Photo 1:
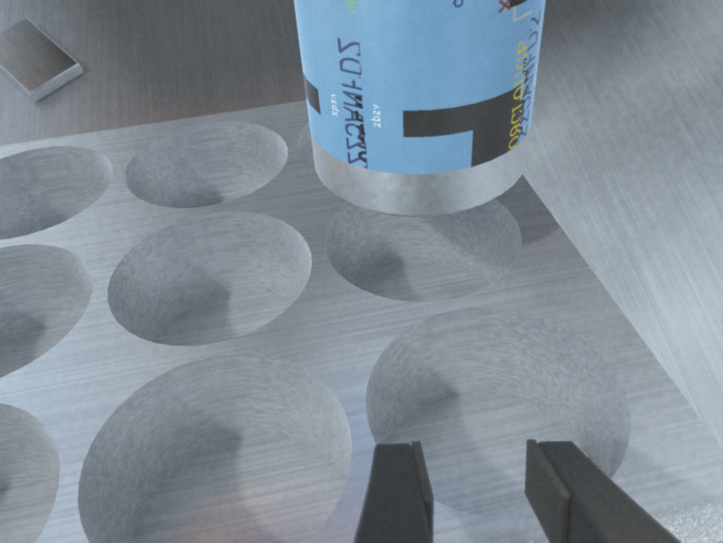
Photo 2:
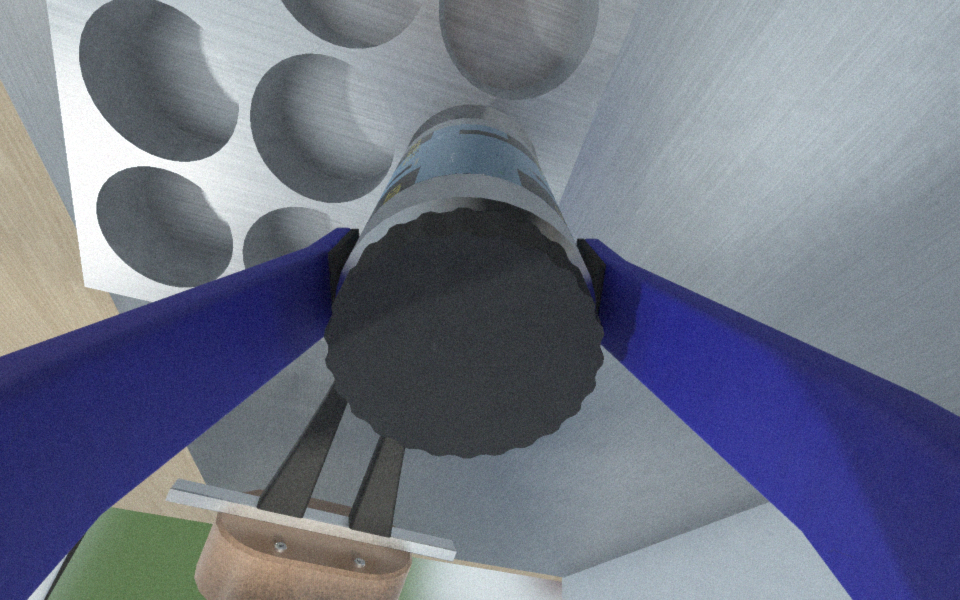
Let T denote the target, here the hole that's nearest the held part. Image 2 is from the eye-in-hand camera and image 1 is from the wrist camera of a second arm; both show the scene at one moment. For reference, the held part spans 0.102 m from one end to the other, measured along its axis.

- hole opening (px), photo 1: (421, 234)
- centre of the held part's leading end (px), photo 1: (419, 159)
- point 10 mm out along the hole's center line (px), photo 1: (421, 206)
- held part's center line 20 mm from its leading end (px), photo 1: (418, 90)
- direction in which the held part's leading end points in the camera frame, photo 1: [0.06, 0.76, 0.65]
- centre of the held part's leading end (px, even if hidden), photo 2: (469, 196)
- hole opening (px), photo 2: (471, 177)
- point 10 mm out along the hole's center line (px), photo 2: (470, 184)
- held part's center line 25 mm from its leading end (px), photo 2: (468, 219)
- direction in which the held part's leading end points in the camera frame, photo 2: [-0.01, -0.51, 0.86]
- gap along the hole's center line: 25.7 mm
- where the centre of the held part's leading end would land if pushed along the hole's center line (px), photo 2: (469, 177)
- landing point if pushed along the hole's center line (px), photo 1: (419, 234)
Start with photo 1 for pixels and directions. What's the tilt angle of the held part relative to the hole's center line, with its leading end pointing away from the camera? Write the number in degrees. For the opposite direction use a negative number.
0
